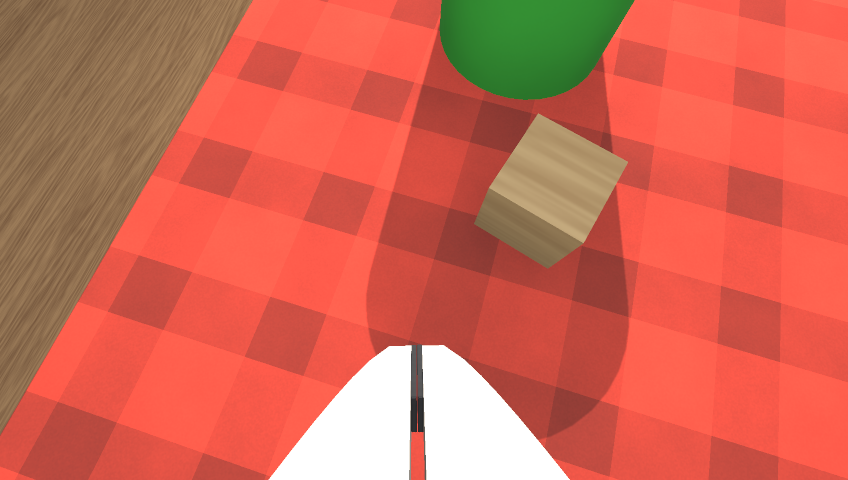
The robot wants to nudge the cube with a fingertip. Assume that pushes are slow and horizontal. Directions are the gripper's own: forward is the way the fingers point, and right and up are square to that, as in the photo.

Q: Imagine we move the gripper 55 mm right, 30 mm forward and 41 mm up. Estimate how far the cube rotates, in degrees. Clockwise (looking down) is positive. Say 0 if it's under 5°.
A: -46

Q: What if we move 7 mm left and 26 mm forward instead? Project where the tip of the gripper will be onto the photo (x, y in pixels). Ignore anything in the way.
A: [396, 314]

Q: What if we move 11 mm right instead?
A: [455, 359]
